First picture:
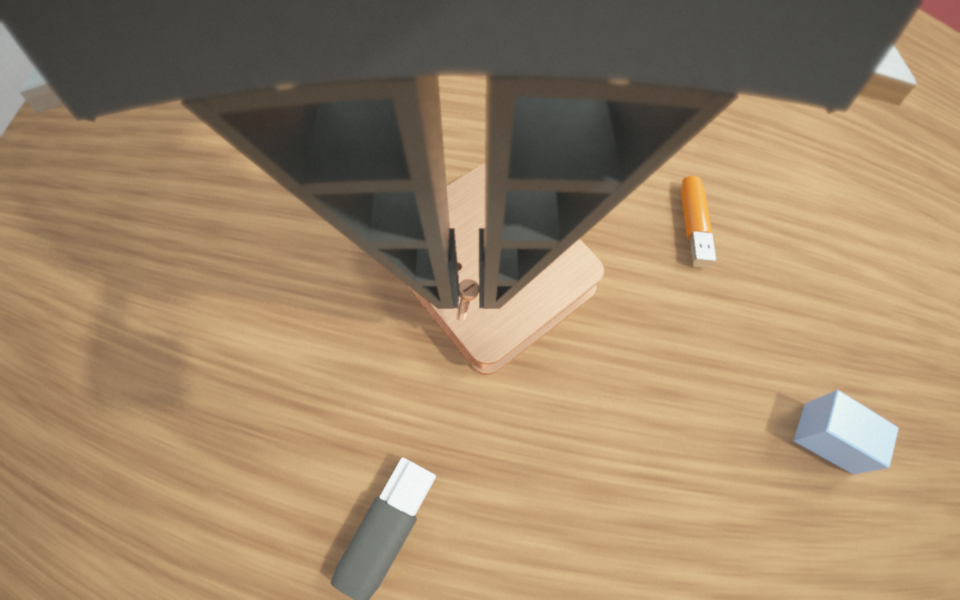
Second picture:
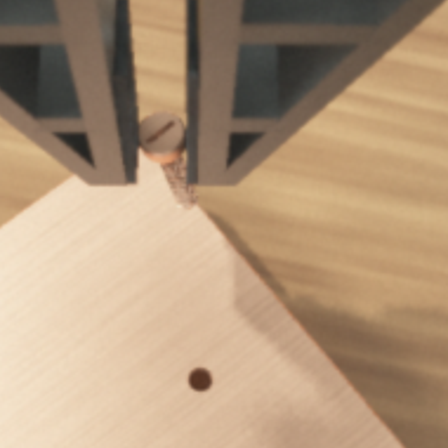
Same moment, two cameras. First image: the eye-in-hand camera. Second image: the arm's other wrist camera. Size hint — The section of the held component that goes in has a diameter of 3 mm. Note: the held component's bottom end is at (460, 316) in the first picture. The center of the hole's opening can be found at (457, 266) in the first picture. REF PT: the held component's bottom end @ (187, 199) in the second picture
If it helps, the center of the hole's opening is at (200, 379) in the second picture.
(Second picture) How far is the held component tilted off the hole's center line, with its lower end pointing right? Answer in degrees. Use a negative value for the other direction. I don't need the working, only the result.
8
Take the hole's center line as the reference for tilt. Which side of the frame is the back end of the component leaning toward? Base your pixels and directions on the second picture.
Left
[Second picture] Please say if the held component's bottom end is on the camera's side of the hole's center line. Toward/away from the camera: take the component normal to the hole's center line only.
no
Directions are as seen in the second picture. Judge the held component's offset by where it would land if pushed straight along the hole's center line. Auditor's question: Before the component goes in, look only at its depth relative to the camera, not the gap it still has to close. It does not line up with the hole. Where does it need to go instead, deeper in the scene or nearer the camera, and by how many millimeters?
Nearer the camera, 21.6 mm
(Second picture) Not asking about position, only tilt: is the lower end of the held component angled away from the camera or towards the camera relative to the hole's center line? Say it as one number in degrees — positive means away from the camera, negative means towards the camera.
0
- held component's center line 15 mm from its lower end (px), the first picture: (466, 297)
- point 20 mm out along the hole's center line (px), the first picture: (454, 237)
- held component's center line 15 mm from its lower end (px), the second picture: (169, 155)
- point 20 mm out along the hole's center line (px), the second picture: (202, 342)
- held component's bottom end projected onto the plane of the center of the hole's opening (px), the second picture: (187, 224)
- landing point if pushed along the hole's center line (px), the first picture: (461, 326)
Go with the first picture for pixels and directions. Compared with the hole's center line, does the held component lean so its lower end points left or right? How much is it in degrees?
8 deg left
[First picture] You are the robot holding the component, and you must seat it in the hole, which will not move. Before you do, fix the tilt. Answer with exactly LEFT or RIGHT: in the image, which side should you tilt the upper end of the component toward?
LEFT
